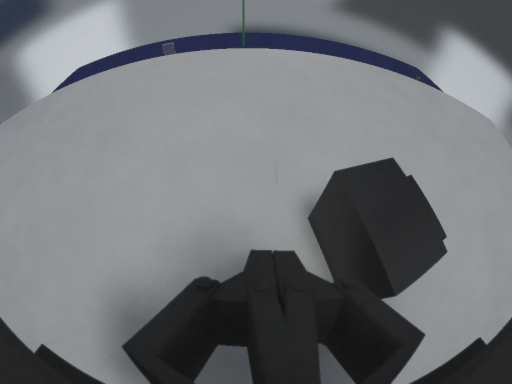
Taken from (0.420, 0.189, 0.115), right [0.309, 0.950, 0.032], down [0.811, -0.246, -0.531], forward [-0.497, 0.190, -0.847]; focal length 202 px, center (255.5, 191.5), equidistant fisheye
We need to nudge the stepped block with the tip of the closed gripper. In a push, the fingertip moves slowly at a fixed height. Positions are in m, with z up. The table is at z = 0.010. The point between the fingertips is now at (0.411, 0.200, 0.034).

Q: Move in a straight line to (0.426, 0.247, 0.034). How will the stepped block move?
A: It slides, and turns counterclockwise by about 30° (seen from above).

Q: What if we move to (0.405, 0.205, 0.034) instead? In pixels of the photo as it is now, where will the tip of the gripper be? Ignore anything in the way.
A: (276, 256)

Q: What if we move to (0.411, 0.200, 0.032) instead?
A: (269, 275)
